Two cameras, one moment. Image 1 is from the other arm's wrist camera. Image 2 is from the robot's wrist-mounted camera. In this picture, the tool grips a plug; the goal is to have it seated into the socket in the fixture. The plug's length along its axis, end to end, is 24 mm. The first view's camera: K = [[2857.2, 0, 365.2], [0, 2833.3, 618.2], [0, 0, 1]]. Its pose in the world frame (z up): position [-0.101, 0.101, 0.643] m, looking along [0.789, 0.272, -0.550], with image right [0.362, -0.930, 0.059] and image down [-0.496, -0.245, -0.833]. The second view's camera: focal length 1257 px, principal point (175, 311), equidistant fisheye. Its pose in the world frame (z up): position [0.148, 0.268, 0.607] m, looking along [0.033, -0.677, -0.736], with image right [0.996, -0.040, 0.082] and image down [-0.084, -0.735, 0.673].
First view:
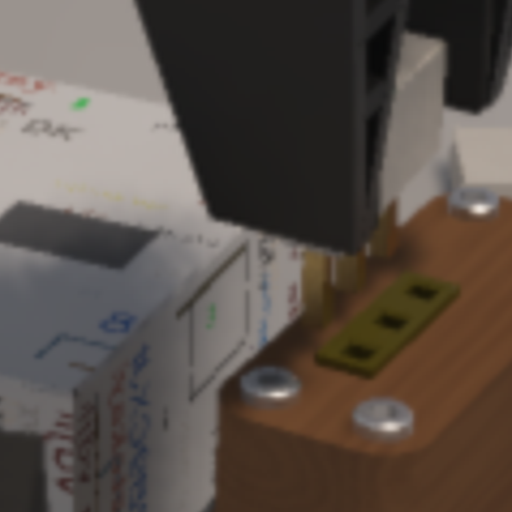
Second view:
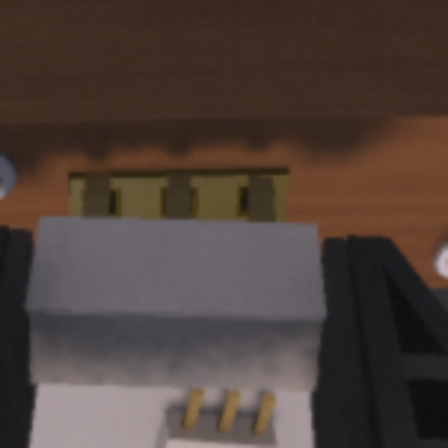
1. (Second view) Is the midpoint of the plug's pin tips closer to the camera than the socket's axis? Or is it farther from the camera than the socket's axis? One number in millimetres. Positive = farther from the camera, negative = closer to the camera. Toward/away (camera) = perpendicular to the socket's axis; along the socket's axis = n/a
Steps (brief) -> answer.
The second view: leading end at (179, 183), socket at (179, 202)
The first view: leading end at (350, 286), socket at (389, 318)
Let g be the gap along the axis, d the offset away from the second view's camera, and s the offset to the right in the second view
s ≈ 0.3 mm
In the second view it looks -1.9 mm out along the axis: 0.61 g + 0.79 d = -1.9
In the first view it looks 3.2 mm out along the axis: 0.89 g - 0.12 d + 0.44 s = 3.2
Solving: g = 2.8 mm, d = -4.6 mm
So: -4.6
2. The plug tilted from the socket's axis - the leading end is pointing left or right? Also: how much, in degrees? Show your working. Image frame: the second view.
Leading end at (179, 183)
20 mm back along its center line: (175, 320)
If it were straight, that would be at (198, 319)
The difference has a component of 23.0 px left
At about 11.47 px/mm, that's 23.0 / 11.47 = 2.0 mm
Its rear end leans asin(2.0 / 20) = 6° that way, so its leading end points right
So: Right, 6°
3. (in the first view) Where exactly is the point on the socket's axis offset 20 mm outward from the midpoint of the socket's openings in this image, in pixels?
(402, 144)
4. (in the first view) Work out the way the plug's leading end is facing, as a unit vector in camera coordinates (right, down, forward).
[-0.02, 0.78, 0.63]
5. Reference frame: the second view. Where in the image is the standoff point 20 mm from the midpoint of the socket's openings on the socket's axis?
(197, 335)
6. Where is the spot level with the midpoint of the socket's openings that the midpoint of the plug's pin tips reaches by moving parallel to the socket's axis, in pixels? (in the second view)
(177, 166)
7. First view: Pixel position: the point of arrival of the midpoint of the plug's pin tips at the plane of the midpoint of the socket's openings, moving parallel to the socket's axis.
(348, 309)
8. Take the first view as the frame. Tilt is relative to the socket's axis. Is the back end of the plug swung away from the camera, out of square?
No
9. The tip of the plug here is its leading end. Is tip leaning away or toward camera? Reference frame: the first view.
away
